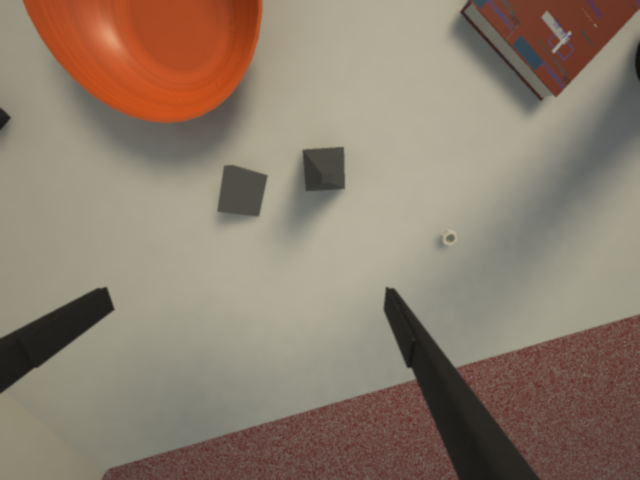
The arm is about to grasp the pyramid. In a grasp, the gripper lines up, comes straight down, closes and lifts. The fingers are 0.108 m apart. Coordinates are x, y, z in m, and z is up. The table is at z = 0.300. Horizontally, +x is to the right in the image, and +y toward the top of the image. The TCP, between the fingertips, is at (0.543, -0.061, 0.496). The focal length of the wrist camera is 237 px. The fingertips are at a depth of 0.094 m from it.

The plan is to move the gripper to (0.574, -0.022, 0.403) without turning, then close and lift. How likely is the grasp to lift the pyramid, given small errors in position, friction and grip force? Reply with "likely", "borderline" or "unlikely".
borderline

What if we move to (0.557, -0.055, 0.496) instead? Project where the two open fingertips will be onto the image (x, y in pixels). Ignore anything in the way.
(143, 284) and (422, 284)

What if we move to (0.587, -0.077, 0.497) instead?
(225, 332) and (487, 333)

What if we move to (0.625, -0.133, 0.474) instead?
(318, 384) and (503, 384)

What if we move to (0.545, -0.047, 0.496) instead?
(105, 265) and (392, 266)

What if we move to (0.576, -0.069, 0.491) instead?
(202, 308) and (457, 308)

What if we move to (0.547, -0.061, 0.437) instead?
(194, 245) and (366, 245)

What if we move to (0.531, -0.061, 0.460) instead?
(143, 261) and (344, 261)

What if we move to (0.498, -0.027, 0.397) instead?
(146, 182) and (292, 182)
